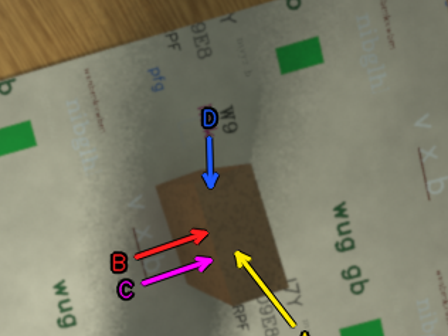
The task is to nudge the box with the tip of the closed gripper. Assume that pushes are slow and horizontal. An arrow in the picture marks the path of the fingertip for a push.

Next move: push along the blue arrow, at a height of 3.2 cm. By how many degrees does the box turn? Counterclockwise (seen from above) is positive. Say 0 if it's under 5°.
0
